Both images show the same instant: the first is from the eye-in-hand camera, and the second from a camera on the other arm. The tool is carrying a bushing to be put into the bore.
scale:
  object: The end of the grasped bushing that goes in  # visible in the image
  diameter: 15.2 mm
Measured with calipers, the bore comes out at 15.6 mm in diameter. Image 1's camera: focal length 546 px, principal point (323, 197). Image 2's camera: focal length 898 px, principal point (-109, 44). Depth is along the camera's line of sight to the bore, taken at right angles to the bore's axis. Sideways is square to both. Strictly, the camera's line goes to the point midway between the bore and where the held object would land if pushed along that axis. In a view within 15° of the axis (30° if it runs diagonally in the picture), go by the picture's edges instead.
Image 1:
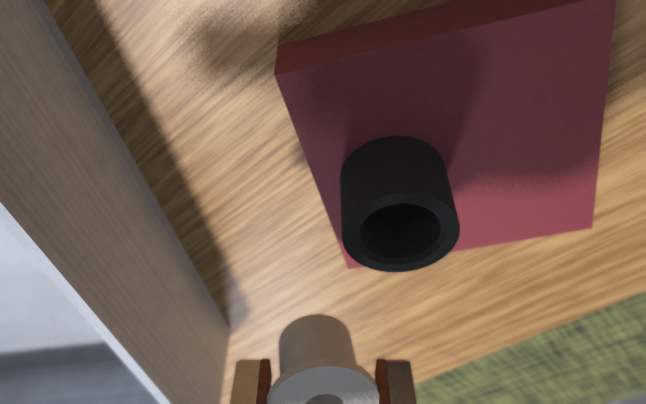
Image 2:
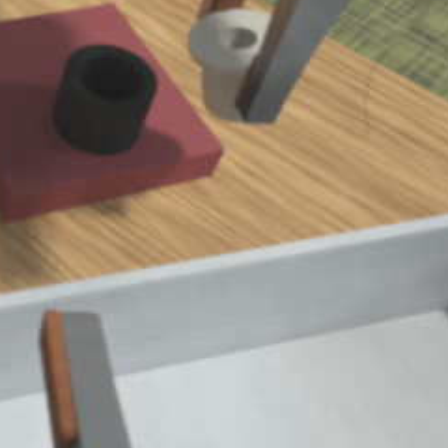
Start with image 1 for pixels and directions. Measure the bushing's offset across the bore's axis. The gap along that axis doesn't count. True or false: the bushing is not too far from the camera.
False
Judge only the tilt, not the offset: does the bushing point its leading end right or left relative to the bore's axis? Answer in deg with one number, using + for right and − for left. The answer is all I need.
-7
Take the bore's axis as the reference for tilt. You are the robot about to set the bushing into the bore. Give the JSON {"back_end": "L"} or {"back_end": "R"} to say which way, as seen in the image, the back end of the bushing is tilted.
{"back_end": "R"}
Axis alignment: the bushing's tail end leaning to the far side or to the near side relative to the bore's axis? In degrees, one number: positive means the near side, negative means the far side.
17
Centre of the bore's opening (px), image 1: (400, 235)
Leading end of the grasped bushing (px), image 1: (314, 343)
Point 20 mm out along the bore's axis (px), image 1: (412, 326)
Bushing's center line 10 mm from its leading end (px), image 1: (319, 379)
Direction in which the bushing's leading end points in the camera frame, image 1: [-0.11, -0.45, 0.89]
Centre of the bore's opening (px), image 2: (111, 75)
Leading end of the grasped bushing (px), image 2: (238, 99)
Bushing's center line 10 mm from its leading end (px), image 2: (238, 65)
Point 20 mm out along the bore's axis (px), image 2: (132, 12)
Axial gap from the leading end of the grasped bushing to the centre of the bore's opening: 9.3 mm
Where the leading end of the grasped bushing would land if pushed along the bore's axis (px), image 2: (225, 127)
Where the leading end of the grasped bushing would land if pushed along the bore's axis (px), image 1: (315, 305)
